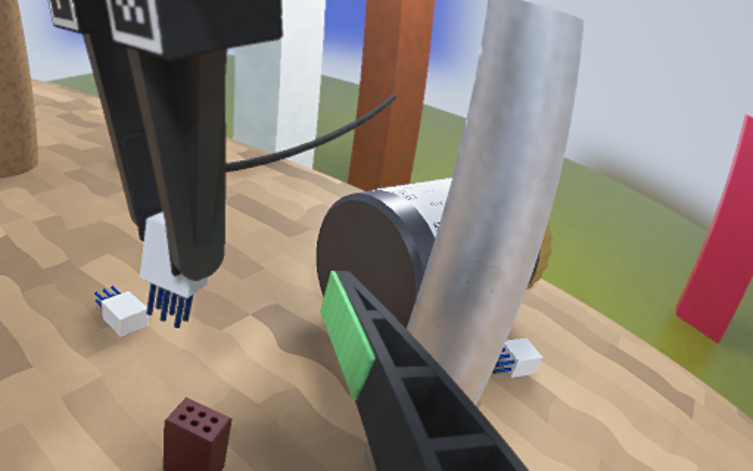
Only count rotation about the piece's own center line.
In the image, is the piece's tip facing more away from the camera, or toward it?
away

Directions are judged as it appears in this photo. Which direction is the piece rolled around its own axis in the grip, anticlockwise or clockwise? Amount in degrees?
anticlockwise, 31°
